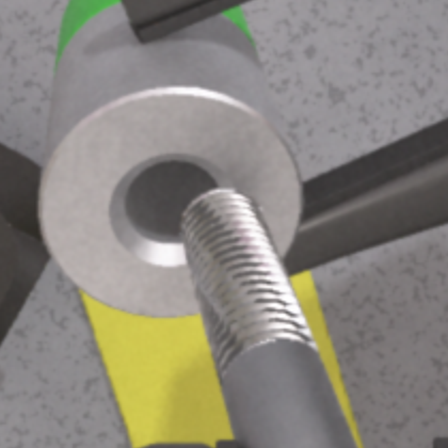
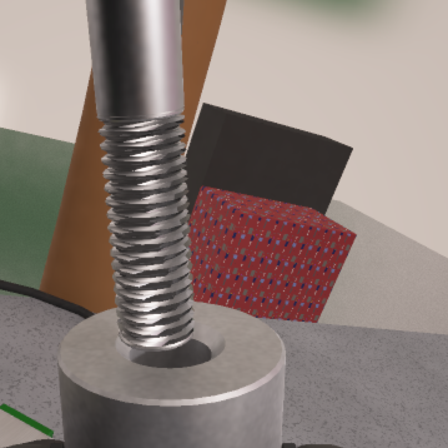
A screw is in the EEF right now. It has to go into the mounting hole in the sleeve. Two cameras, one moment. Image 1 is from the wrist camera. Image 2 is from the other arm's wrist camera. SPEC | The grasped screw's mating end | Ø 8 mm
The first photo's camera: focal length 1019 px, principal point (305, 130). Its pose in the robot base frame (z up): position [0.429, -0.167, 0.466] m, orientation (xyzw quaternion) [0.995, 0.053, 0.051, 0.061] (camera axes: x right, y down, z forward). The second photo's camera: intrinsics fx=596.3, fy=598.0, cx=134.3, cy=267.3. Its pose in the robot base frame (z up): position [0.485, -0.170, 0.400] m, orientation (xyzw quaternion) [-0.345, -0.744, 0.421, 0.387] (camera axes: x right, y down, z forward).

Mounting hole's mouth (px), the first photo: (174, 210)
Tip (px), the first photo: (221, 223)
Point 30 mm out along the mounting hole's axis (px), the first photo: (199, 429)
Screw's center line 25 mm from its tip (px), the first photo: (281, 405)
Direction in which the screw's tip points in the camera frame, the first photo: [-0.24, -0.44, 0.87]
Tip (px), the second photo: (156, 333)
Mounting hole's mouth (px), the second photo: (169, 341)
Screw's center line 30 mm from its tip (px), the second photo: (133, 17)
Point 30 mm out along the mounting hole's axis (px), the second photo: (165, 52)
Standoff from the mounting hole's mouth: 2.8 mm
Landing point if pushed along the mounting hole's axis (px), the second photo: (157, 358)
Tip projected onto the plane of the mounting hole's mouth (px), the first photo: (218, 208)
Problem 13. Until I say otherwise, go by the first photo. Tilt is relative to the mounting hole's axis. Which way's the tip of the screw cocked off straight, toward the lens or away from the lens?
Toward
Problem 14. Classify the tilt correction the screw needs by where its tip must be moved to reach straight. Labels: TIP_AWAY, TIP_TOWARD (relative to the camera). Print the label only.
TIP_AWAY
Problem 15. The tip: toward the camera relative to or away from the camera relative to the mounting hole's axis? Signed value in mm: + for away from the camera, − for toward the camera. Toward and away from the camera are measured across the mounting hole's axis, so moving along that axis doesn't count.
0.5
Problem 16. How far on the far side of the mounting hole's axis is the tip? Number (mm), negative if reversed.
0.5
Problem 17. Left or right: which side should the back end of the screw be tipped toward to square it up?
Left
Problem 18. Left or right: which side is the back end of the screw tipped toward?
Right
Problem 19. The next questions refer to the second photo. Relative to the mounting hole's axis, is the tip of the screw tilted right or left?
Right
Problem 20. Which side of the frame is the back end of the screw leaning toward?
Left
